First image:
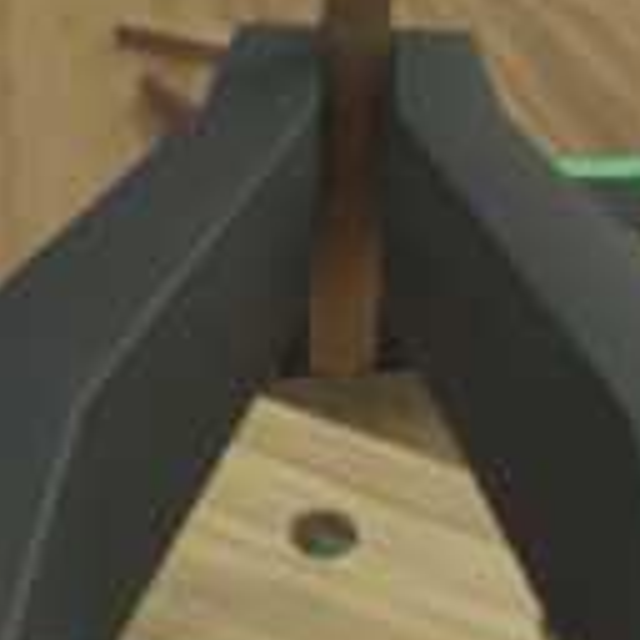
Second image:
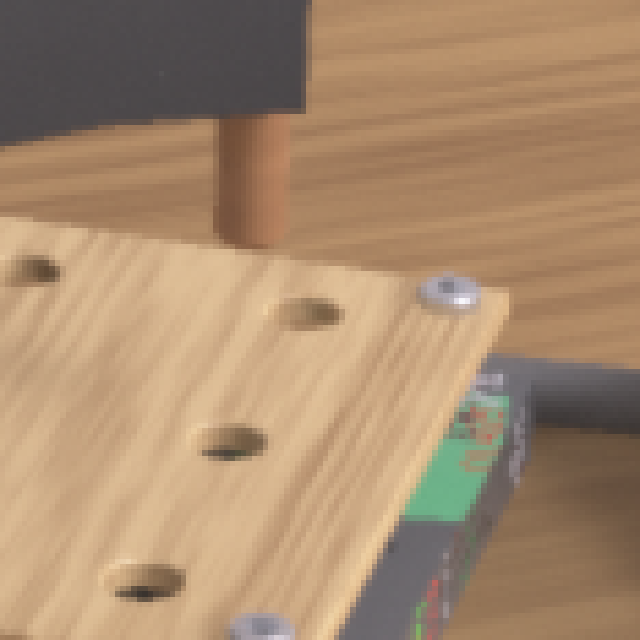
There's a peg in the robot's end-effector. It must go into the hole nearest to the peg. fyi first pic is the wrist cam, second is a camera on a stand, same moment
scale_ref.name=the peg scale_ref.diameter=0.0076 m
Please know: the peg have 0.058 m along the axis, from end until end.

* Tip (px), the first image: (340, 364)
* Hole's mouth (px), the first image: (322, 532)
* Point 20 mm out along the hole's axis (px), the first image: (338, 398)
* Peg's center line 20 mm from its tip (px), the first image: (347, 216)
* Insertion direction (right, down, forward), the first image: [-0.11, 0.91, 0.40]
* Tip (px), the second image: (249, 241)
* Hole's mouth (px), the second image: (226, 440)
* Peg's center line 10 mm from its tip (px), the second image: (252, 152)
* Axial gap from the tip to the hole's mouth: 23.7 mm
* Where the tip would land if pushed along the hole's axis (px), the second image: (241, 439)
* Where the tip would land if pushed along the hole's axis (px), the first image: (322, 523)
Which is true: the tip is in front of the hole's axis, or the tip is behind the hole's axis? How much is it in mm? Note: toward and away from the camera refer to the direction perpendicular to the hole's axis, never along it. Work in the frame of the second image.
0.4 mm behind
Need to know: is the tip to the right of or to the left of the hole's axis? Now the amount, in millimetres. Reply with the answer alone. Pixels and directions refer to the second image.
1.5 mm right
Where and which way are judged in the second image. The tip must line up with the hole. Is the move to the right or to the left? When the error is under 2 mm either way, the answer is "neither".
neither
